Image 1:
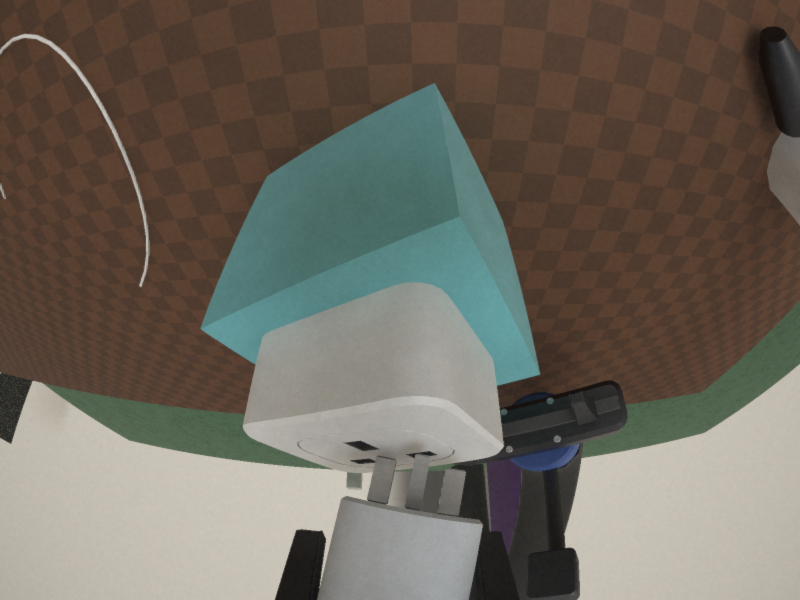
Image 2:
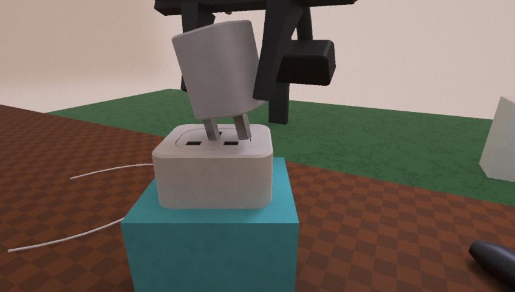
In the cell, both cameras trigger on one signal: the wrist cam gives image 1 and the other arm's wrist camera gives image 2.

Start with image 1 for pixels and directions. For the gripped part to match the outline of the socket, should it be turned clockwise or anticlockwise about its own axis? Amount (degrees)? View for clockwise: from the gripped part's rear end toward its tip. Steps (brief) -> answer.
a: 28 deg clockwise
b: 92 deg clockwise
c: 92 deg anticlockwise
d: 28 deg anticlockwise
Across its tip, its midline runs from (374, 451) to (469, 467)
Matched to the socket, that would run from (381, 455) to (467, 464)
So it's rolled about 28° clockwise
Answer: d
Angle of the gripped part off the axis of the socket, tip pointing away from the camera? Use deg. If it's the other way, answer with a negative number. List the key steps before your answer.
If it were straight, the gripped part would be seen about 77° from end-on
It's seen about 82° from end-on
Its rear end leans 82 - 77 = 5° further from the camera, so its tip points nearer to the camera
Answer: -5
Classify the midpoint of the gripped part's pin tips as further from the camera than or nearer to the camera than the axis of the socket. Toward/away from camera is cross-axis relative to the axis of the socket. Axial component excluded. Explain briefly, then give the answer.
Image 1: tip at (422, 460), socket at (375, 452)
Image 2: tip at (238, 133), socket at (214, 137)
Let g be the gap along the axis, d the offset away from image 1's camera, and s the offset to the right in image 1
s ≈ 13.8 mm
In image 1 it looks 2.1 mm out along the axis: 0.97 g + 0.25 d - 0.02 s = 2.1
In image 2 it looks 14.2 mm across the axis (right is positive): -0.63 d + 0.77 s = 14.2
Solving: g = 3.9 mm, d = -5.7 mm
Answer: Nearer
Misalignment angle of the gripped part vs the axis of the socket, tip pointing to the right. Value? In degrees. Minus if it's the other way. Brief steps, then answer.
Tip at (422, 460)
30 mm back along its center line: (401, 559)
If it were straight, that would be at (423, 561)
The difference has a component of 20.9 px to the left
At about 3.67 px/mm, that's 20.9 / 3.67 = 5.7 mm
Its rear end leans asin(5.7 / 30) = 11° that way, so its tip points to the right
Answer: 11
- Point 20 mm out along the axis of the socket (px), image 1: (374, 515)
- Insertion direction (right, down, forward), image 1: [0.00, -0.79, 0.61]
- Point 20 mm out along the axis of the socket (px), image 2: (212, 106)
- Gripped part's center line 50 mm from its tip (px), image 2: (216, 47)
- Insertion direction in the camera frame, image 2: [0.00, 0.93, 0.36]
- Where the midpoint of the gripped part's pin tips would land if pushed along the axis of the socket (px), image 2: (238, 139)
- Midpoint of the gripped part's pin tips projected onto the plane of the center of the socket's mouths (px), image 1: (421, 448)
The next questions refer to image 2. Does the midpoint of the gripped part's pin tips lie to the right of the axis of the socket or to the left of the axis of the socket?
Right
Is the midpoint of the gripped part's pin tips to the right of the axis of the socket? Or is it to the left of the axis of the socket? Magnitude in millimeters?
Right, 14.3 mm
